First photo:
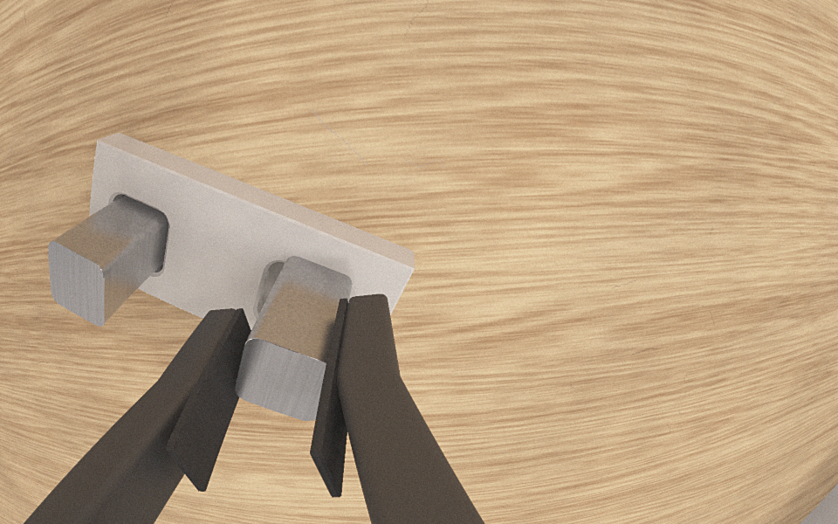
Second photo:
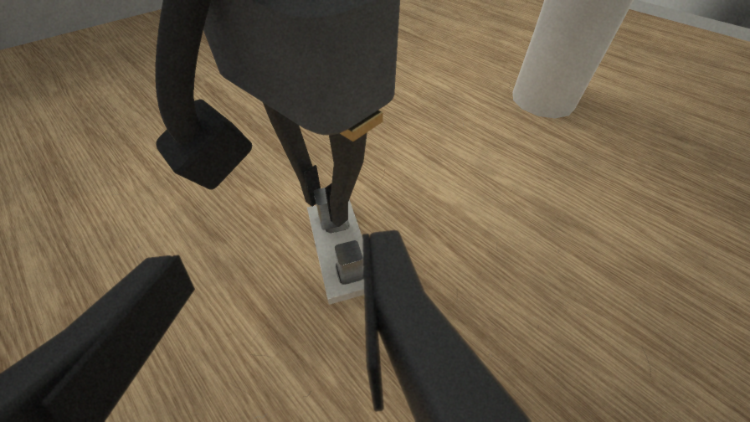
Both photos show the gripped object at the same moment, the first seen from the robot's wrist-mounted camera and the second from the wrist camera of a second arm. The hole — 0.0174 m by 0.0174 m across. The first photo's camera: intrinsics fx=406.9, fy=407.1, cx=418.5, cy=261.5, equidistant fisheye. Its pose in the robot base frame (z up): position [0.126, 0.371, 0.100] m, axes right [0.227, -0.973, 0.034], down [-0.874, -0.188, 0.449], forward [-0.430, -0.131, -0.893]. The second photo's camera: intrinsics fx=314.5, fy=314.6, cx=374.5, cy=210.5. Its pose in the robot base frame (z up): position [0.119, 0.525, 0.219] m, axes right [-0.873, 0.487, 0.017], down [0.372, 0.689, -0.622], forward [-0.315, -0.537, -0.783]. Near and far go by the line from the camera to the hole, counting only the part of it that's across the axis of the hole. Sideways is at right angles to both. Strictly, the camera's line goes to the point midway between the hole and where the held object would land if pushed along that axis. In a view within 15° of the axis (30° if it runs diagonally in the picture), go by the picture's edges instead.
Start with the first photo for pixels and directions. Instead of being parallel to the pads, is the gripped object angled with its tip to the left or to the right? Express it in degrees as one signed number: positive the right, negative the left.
0

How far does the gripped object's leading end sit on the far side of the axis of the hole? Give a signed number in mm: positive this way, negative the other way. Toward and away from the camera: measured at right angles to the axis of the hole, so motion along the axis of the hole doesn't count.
-4.4

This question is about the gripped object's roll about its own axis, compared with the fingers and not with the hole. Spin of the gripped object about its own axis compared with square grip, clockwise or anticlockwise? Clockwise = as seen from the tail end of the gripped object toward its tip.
Clockwise

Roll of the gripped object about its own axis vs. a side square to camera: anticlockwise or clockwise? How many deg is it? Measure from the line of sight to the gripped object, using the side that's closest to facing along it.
2° clockwise
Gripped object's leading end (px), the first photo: (311, 293)
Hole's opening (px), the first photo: (295, 303)
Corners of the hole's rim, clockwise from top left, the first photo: (270, 259), (343, 287), (319, 343), (253, 318)
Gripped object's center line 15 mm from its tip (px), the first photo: (298, 333)
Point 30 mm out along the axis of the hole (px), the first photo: (259, 396)
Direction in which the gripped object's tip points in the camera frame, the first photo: [-0.05, -0.45, 0.89]
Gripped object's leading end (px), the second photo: (330, 220)
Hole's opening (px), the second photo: (336, 221)
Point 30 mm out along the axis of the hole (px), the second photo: (332, 196)
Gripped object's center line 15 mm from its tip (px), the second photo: (327, 208)
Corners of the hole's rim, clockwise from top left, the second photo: (322, 215), (344, 211), (349, 228), (327, 233)
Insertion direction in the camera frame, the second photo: [-0.02, 0.62, 0.78]
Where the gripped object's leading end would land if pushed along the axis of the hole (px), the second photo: (330, 220)
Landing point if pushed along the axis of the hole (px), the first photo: (311, 293)

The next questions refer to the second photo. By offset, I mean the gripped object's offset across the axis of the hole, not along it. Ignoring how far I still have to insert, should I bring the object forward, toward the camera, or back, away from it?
I should bring it forward.

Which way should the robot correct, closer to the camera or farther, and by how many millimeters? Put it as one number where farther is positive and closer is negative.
-2.0 mm
